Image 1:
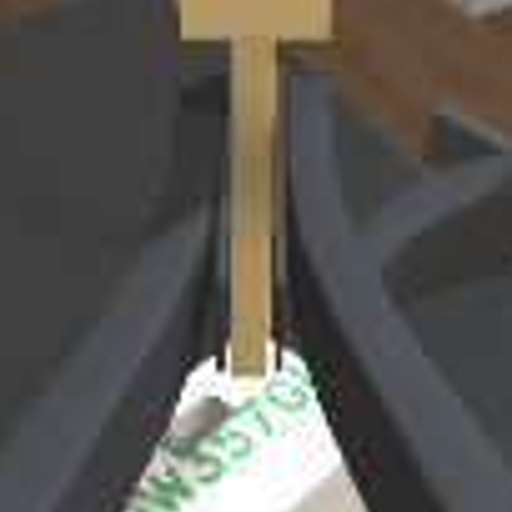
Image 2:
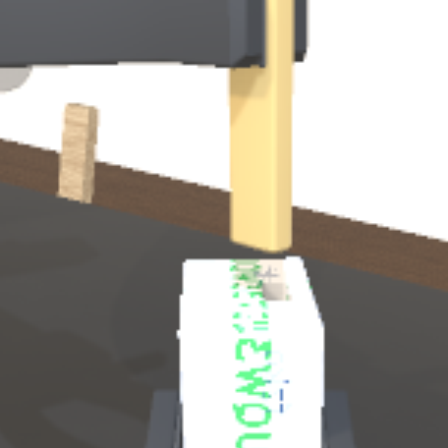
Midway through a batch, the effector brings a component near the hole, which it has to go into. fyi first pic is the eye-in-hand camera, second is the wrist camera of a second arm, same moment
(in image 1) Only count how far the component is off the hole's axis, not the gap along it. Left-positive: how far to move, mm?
7.3 mm

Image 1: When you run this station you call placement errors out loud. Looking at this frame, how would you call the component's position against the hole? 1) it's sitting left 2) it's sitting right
2

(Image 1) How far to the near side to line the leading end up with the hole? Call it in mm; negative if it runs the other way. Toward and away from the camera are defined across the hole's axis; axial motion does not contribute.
+3.0

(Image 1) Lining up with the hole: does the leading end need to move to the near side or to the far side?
Near side

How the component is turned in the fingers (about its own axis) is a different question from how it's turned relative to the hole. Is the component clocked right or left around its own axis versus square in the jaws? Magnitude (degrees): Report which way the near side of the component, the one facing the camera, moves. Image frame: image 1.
0°

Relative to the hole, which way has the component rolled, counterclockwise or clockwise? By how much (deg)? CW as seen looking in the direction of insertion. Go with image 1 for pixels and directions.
42° counterclockwise

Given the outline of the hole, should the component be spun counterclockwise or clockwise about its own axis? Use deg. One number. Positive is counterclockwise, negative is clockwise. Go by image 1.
-42
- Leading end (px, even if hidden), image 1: [249, 351]
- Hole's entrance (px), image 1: [194, 425]
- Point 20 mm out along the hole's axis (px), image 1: [192, 320]
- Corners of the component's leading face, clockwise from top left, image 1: [237, 323], [263, 324], [262, 379], [235, 379]
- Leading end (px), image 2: [260, 246]
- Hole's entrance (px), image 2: [276, 292]
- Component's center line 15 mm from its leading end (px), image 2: [260, 161]
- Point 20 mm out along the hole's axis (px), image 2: [276, 187]
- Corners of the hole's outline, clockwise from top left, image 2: [260, 283], [287, 282], [292, 302], [263, 302]
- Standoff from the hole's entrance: 11.1 mm
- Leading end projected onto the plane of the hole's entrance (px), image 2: [261, 305]
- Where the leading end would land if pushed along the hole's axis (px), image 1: [248, 407]
